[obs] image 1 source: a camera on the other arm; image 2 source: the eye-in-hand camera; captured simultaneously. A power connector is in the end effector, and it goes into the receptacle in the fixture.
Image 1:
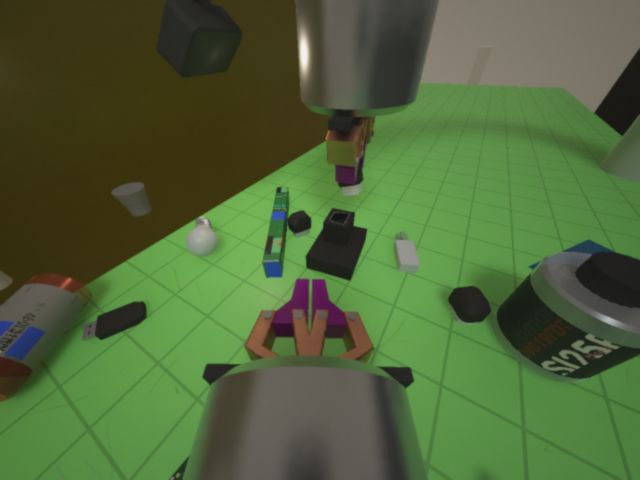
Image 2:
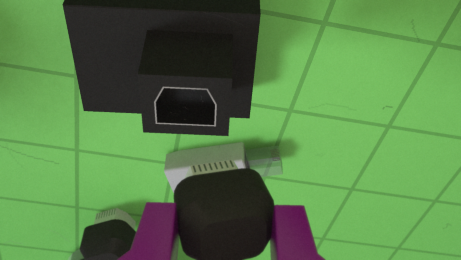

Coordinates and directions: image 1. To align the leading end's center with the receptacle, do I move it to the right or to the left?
Left
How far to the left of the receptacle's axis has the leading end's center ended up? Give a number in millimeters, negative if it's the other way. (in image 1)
-10
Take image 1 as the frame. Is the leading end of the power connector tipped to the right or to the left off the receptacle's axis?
Right
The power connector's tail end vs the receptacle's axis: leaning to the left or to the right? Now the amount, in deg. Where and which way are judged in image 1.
13° left
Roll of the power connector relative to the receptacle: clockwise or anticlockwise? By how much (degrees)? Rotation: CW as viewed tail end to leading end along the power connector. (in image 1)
2° anticlockwise
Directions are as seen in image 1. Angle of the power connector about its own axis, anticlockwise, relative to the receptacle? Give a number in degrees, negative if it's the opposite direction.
2
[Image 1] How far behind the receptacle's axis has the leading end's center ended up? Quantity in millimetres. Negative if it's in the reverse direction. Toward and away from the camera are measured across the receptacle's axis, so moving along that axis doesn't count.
7
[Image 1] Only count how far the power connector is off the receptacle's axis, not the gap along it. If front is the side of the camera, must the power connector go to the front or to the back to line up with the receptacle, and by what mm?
To the front, 7 mm.
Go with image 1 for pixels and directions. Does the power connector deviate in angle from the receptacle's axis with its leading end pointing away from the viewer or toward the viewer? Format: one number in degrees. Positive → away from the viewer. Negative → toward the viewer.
-17
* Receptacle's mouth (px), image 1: (339, 217)
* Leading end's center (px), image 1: (352, 193)
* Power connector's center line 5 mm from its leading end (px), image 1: (351, 187)
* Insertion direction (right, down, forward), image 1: [0.03, 0.74, 0.67]
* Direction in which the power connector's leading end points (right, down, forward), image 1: [0.20, 0.90, 0.38]
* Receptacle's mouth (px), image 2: (185, 106)
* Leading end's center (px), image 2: (212, 182)
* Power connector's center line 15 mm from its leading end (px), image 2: (223, 214)
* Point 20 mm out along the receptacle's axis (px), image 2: (180, 155)
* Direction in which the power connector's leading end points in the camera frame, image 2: [-0.23, -0.46, 0.85]
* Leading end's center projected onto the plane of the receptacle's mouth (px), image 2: (214, 127)
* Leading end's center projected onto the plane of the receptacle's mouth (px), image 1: (350, 214)
